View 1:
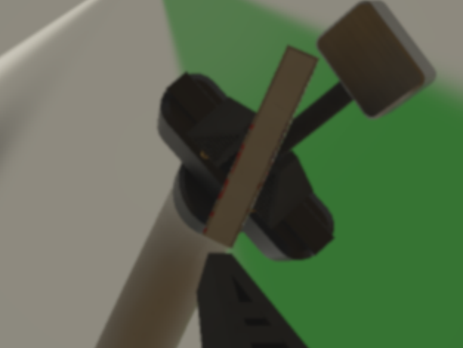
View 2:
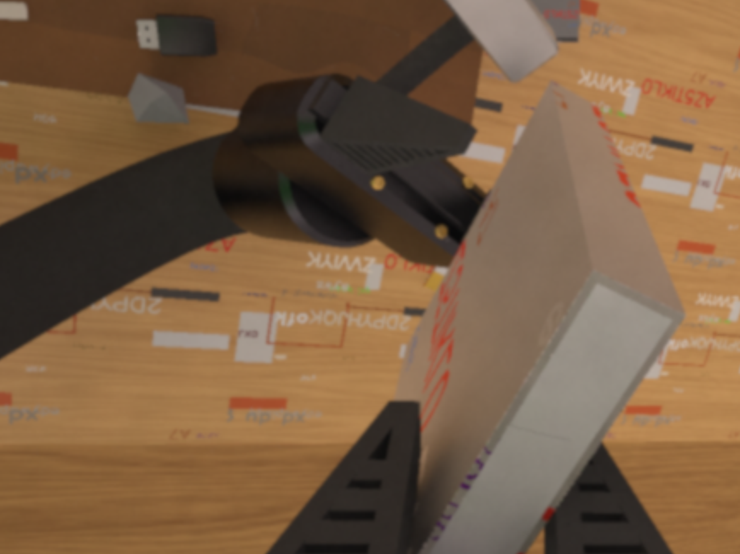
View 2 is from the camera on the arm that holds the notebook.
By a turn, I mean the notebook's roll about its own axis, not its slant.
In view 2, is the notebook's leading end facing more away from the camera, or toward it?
Away
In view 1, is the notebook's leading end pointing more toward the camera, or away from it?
Toward
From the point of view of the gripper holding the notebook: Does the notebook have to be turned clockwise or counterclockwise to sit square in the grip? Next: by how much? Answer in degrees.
Counterclockwise, 24.0 deg
